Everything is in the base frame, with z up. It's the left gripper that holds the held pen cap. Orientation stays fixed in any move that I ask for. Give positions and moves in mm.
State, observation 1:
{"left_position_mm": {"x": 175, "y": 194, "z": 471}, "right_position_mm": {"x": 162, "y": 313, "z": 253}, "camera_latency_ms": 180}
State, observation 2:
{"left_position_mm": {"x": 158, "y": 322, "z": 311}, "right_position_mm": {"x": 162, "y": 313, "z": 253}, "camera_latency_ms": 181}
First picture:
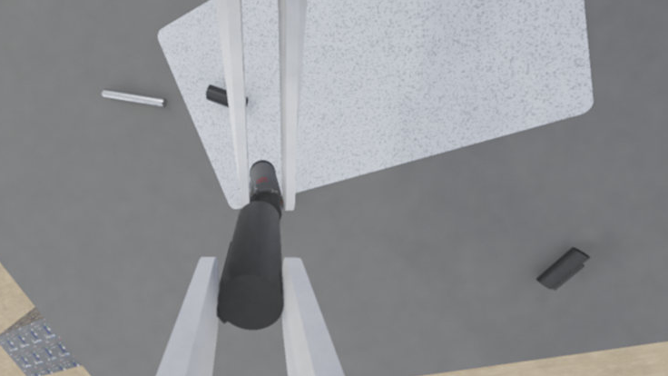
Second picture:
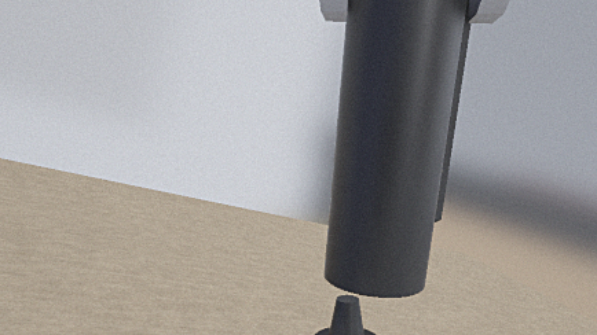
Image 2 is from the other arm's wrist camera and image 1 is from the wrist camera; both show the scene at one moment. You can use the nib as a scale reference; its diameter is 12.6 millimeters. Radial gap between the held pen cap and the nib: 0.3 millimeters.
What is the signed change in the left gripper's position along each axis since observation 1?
{"x": -17, "y": 128, "z": -160}
